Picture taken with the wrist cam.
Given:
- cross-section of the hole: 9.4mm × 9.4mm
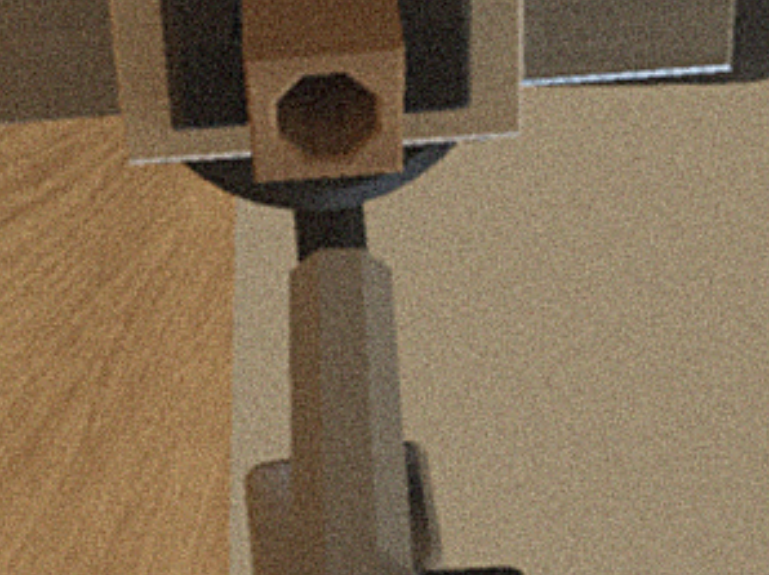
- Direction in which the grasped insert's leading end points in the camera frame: [0.04, -0.79, 0.61]
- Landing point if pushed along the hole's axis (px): [326, 103]
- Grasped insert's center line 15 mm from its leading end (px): [346, 433]
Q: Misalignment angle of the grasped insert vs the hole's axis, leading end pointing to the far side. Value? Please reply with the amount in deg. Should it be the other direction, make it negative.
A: -4
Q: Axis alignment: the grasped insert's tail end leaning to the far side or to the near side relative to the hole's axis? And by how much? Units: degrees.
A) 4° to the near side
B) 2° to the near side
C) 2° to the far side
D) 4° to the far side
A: D
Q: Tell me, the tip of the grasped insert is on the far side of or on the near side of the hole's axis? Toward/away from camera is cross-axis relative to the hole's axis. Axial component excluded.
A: Near side
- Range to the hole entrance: 12.6 cm
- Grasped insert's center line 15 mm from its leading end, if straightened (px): [351, 424]
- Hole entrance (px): [325, 118]
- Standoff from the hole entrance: 24.7 mm
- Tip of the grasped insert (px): [340, 284]
